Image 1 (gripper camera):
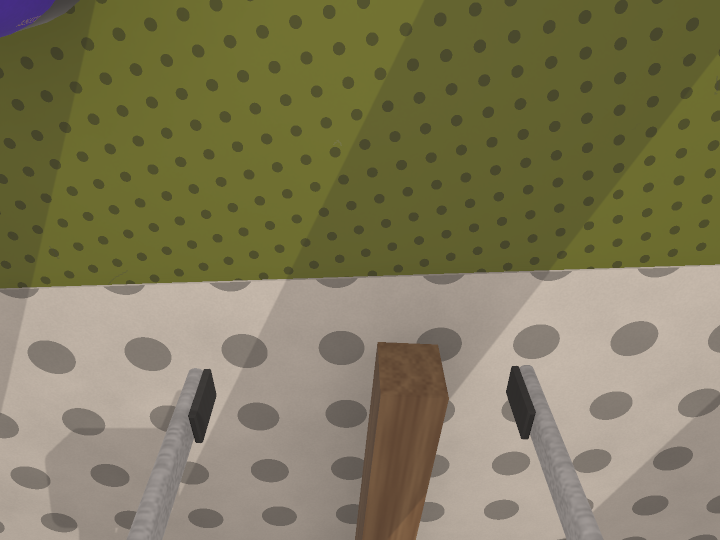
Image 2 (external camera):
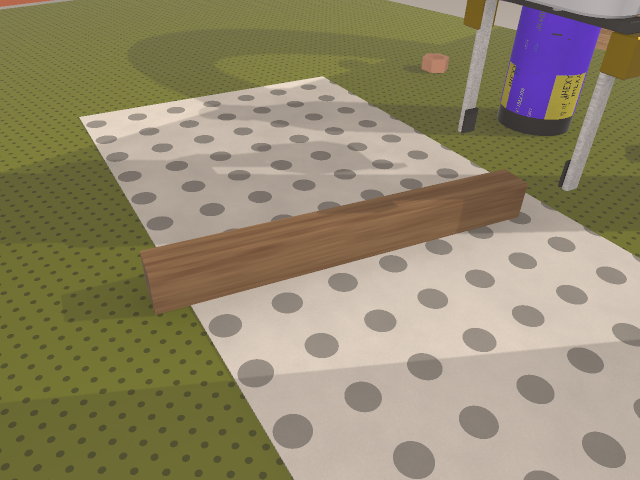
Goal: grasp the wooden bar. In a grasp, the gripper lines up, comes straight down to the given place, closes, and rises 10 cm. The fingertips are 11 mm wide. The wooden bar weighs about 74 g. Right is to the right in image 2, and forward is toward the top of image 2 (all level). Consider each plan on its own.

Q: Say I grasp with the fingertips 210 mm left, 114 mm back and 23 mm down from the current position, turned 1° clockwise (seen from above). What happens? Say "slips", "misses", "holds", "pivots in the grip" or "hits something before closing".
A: holds

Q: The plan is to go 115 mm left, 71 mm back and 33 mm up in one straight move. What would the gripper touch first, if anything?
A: Nothing

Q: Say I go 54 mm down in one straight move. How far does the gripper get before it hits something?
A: About 30 mm

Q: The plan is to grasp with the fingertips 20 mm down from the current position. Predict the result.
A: The fingers miss it, and close on air.

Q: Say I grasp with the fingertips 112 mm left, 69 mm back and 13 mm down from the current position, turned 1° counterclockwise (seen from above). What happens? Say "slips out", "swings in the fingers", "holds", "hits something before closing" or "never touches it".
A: holds

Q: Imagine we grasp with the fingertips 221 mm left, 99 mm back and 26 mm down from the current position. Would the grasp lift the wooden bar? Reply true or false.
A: true
